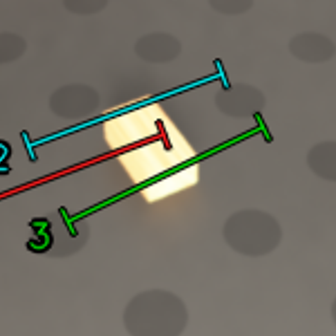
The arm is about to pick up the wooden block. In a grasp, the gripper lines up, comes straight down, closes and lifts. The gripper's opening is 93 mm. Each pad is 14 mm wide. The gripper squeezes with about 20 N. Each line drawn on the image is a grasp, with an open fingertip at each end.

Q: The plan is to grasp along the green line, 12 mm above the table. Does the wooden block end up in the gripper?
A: Yes.
